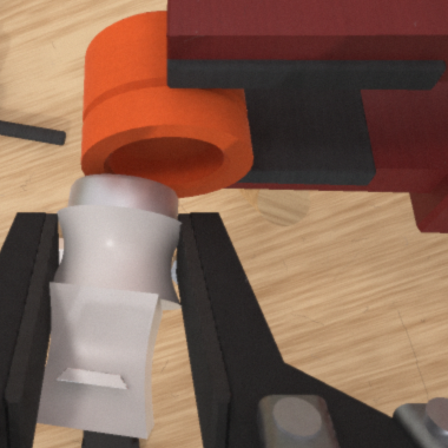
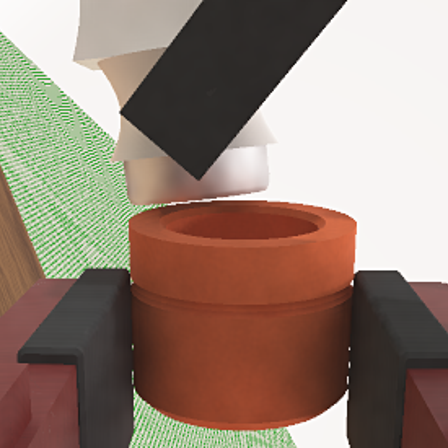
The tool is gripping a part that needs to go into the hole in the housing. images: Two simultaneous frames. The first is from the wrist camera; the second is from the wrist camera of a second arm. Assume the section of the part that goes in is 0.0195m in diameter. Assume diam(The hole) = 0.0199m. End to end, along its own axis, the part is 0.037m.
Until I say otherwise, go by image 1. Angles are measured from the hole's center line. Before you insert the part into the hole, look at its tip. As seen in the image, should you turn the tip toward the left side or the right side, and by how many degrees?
The left side, 7 degrees
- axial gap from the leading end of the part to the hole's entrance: 2 mm
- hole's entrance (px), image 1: (166, 166)
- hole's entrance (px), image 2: (242, 221)
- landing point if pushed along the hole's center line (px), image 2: (199, 209)
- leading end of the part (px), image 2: (199, 196)
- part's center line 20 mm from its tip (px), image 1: (111, 308)
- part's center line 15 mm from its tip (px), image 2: (186, 82)
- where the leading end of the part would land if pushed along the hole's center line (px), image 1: (124, 181)
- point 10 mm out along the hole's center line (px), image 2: (243, 142)

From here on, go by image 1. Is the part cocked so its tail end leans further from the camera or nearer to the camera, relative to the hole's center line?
further

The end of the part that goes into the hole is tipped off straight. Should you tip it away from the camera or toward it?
away
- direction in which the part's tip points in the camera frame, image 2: [0.11, 0.96, 0.24]

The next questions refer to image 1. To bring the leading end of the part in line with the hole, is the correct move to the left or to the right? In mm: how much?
7 mm right

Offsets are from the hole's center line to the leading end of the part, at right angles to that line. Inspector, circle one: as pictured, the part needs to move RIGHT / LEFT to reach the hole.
Right
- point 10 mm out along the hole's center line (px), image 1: (169, 222)

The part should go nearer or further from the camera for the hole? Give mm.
Nearer, 6 mm.
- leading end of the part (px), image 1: (124, 190)
